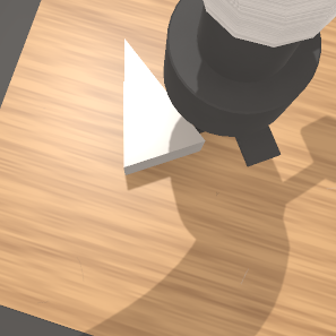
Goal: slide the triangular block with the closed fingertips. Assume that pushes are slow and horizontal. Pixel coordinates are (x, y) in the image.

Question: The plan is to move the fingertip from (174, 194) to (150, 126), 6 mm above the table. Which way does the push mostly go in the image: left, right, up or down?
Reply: up

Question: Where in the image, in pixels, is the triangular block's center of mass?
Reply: (150, 120)

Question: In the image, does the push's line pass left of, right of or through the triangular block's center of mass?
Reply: Through it

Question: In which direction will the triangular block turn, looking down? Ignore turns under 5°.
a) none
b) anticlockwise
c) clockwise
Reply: a
